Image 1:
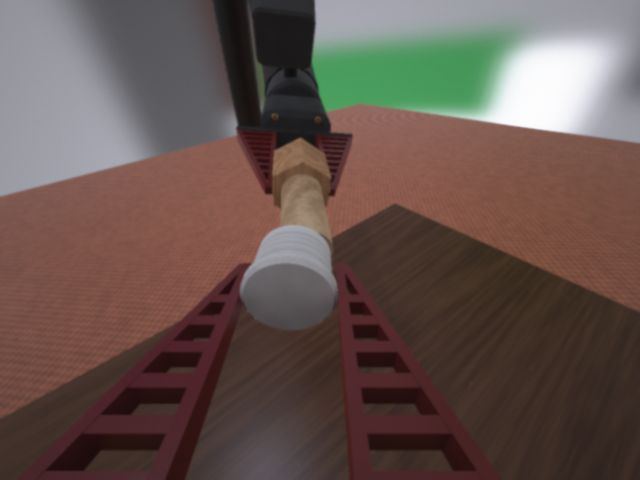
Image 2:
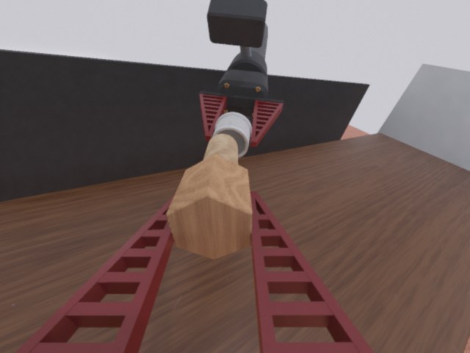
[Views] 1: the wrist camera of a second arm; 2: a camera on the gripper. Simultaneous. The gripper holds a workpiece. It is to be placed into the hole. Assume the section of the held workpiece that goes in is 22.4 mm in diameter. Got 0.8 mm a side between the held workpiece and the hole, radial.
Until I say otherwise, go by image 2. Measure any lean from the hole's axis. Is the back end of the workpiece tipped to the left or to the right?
right
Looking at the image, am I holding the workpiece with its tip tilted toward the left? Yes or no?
Yes
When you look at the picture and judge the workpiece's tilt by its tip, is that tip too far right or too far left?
The tip is too far left.
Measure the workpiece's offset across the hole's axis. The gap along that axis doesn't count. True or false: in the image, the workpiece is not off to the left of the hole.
False
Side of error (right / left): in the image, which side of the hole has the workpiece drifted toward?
Left
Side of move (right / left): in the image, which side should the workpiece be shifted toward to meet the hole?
Right
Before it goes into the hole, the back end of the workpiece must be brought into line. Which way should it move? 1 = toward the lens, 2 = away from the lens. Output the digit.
2
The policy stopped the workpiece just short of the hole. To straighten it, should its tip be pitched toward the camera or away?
Its tip should be pitched toward the camera.
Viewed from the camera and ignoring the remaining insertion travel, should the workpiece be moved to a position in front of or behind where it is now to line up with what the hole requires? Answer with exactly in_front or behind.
in_front
